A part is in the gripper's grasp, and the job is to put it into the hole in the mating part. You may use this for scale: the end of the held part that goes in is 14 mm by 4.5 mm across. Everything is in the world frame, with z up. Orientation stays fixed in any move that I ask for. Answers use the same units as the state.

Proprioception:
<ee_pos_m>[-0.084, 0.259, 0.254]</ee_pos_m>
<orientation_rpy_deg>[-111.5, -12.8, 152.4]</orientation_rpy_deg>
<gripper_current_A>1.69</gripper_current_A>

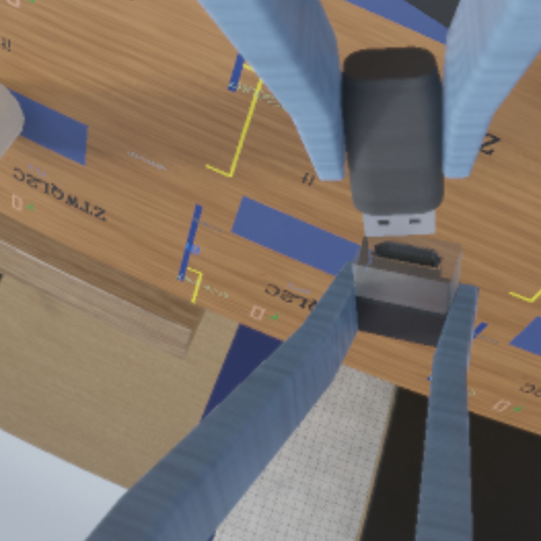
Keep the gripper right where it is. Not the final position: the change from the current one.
[0.000, 0.000, 0.000]

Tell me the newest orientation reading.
[-111.5, -12.8, 152.4]
